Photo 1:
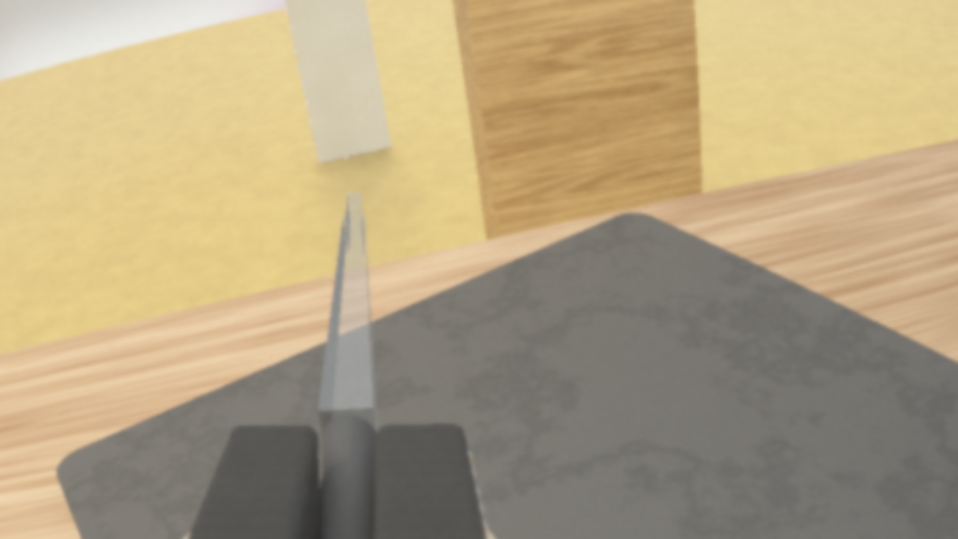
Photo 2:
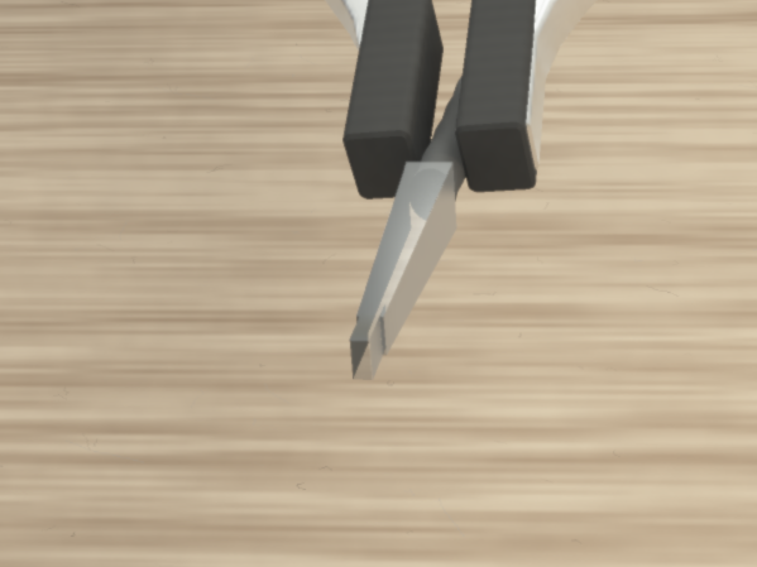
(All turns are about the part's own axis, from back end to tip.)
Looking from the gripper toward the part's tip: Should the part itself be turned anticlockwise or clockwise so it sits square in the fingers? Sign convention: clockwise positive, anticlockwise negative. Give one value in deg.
4
